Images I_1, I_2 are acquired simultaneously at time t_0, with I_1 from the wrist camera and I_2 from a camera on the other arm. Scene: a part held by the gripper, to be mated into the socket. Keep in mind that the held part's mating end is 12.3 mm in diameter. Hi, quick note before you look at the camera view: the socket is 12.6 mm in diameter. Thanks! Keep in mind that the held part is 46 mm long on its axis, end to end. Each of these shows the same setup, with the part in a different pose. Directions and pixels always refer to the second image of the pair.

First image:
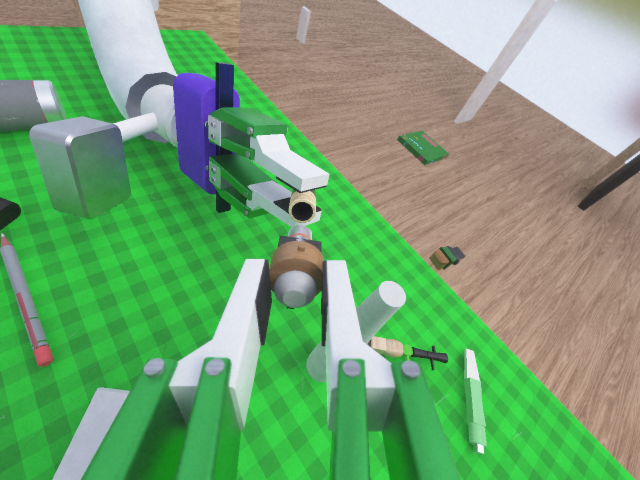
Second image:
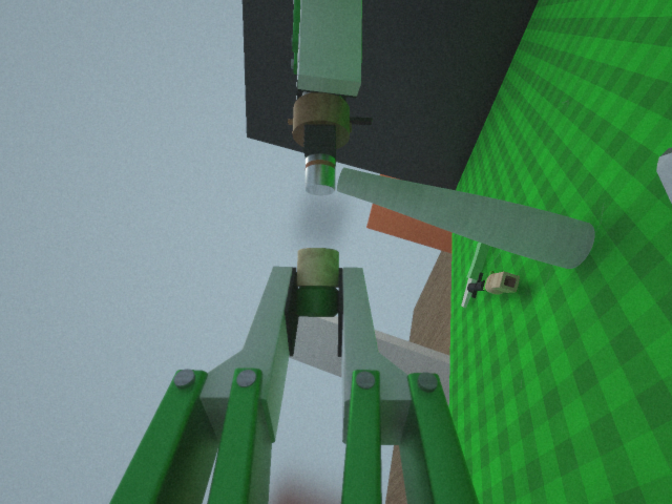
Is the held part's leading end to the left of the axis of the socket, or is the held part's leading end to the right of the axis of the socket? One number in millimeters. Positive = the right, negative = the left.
0
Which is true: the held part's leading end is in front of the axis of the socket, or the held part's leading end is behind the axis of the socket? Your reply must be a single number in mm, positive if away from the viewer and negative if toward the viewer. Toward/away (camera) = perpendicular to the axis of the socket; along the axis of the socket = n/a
0
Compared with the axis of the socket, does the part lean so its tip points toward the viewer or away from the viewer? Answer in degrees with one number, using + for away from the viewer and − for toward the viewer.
0

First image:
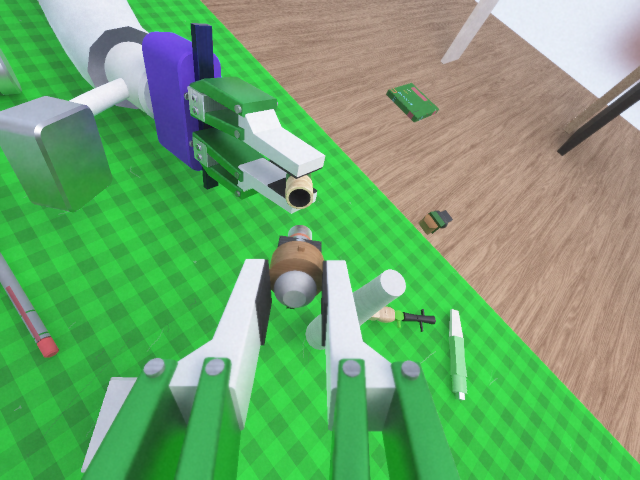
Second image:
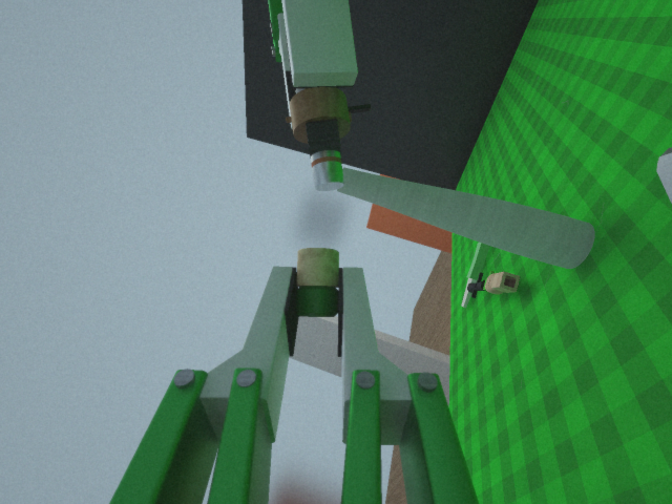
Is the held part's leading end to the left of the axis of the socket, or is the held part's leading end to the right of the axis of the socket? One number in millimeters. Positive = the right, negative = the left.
4
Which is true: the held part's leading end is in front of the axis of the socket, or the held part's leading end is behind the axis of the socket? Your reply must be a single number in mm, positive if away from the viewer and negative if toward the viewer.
0
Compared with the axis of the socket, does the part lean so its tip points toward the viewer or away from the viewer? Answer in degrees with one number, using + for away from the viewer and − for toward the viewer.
5
